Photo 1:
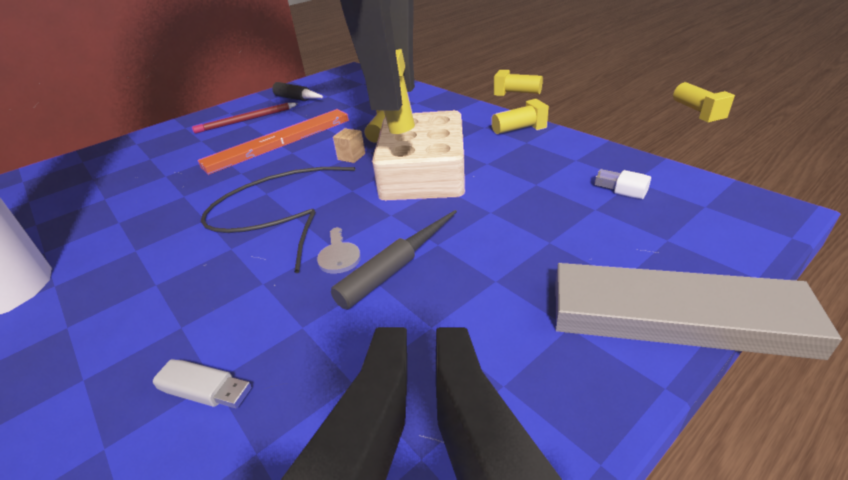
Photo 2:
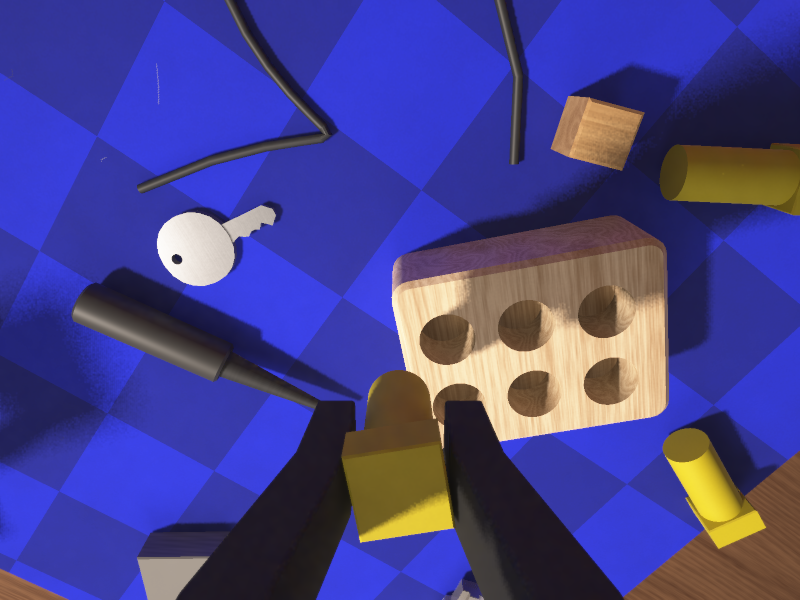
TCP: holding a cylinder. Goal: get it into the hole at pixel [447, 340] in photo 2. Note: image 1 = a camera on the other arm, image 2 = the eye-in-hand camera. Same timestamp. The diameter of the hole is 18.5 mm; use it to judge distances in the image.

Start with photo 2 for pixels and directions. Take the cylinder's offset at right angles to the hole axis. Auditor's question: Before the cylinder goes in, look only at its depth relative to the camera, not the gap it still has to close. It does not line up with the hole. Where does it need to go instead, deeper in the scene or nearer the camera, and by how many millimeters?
Nearer the camera, 5.2 mm

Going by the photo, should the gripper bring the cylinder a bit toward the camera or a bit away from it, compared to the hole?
A bit toward the camera, 5.2 mm.

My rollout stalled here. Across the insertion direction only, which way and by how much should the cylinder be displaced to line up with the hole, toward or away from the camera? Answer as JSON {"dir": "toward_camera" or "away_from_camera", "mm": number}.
{"dir": "toward_camera", "mm": 5.2}

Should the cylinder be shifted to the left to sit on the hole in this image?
No

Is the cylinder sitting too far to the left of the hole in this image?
Yes

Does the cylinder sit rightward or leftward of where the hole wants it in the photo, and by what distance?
Leftward, 16.4 mm

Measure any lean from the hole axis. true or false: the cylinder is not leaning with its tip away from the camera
false

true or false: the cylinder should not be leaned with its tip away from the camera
true
